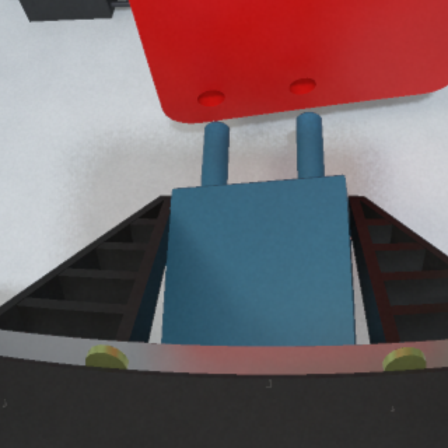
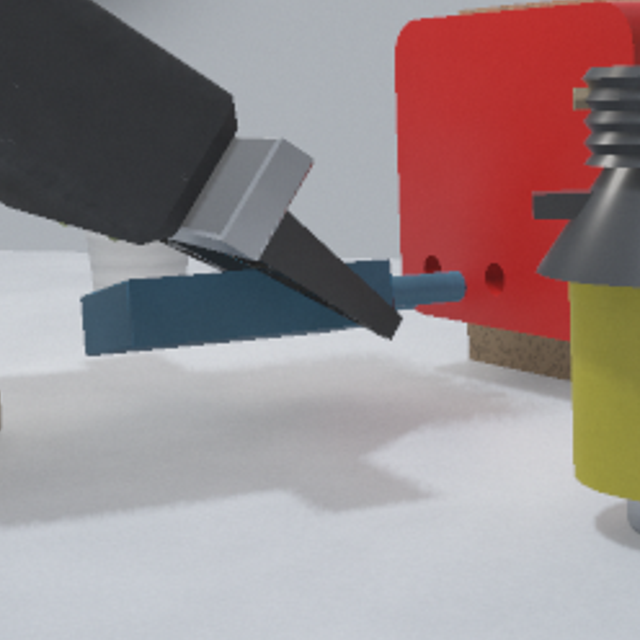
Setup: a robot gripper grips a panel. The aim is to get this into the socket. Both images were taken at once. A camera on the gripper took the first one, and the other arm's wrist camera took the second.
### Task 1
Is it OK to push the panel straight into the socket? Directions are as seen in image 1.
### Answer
Not yet. Swing the panel's tail end 9 degrees right, pivoting on its tip. Roll it 11 degrees clockwise, as seen from its tail end. Shift the panel 2.3 mm closer to the camera. Then slide it straight in.

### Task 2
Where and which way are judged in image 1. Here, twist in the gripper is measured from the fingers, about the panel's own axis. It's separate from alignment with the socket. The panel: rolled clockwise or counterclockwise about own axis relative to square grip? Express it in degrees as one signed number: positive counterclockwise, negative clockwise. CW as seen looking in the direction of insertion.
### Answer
11
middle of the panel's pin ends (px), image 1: [262, 121]
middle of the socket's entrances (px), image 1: [257, 92]
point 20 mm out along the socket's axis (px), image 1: [272, 178]
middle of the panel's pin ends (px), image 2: [437, 290]
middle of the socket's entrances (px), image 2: [462, 274]
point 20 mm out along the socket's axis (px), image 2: [371, 285]
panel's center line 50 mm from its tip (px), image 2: [169, 314]
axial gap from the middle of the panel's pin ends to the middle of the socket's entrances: 5.9 mm
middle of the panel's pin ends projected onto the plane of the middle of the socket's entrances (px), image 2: [463, 287]
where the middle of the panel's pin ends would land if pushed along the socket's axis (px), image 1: [258, 98]

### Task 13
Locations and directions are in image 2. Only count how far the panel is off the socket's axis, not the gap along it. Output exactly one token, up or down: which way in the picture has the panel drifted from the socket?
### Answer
down

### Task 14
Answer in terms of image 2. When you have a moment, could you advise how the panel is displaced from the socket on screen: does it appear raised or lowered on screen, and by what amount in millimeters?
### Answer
Lowered, 2.3 mm

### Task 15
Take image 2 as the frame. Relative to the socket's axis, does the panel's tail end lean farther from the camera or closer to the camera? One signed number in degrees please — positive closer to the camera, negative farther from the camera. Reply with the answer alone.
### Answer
-9

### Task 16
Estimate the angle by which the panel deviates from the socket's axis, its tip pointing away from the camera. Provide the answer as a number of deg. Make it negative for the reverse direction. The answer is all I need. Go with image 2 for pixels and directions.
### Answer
-9
